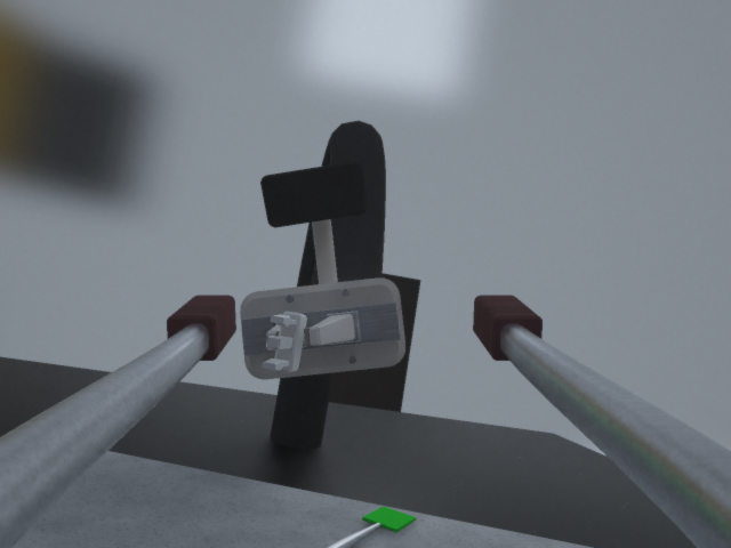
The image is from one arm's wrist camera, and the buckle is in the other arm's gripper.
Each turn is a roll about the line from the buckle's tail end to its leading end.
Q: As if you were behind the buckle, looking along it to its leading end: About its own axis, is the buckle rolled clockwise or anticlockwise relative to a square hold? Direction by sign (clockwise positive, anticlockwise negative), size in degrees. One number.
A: -15
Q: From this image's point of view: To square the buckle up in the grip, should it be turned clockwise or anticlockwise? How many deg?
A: anticlockwise, 15 degrees
